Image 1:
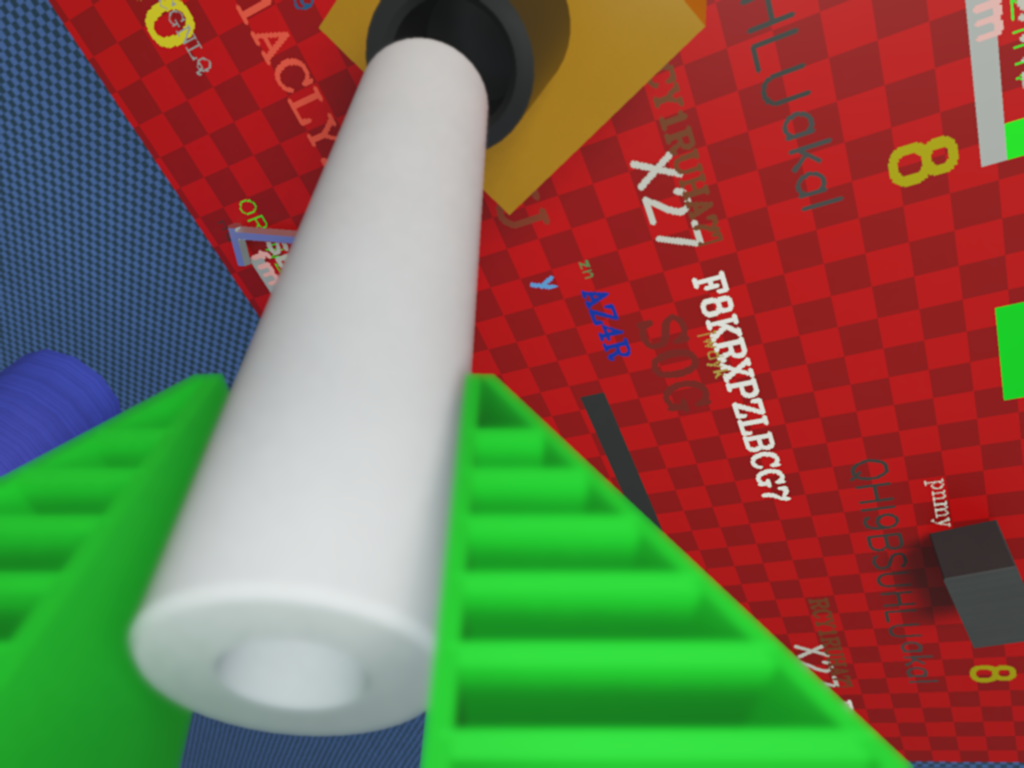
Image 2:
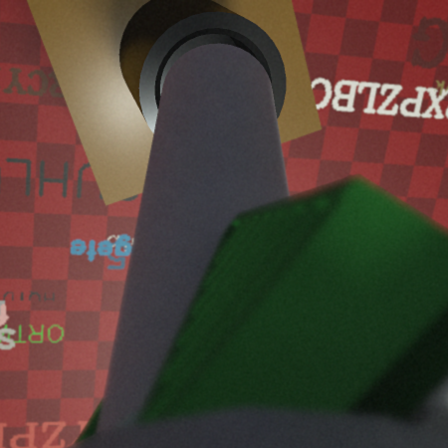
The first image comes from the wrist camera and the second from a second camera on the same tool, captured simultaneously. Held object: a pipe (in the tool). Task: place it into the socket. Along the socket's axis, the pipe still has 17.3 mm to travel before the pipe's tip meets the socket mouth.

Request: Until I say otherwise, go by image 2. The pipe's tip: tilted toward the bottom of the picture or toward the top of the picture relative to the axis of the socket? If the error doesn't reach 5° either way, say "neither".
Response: up
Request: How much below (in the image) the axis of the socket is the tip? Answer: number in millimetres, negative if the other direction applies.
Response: -2
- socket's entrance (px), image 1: (448,67)
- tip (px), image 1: (423,106)
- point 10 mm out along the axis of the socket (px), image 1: (434,78)
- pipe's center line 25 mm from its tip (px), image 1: (410,163)
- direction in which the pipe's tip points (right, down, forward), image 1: [0.00, -0.68, 0.74]
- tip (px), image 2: (217,98)
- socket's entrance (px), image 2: (214,89)
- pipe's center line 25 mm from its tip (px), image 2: (216,141)
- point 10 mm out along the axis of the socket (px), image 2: (222,98)
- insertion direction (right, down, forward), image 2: [-0.22, -0.39, 0.89]
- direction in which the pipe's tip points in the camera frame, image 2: [0.00, -0.51, 0.86]
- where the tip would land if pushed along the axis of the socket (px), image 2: (202,82)
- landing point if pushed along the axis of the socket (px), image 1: (449,84)
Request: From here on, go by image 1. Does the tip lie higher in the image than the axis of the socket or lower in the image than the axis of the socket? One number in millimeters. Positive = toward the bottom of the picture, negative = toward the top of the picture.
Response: +3
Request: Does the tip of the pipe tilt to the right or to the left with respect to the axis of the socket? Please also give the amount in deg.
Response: 13° left
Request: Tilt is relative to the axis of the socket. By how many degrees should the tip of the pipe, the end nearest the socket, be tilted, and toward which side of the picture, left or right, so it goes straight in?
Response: 13° to the right
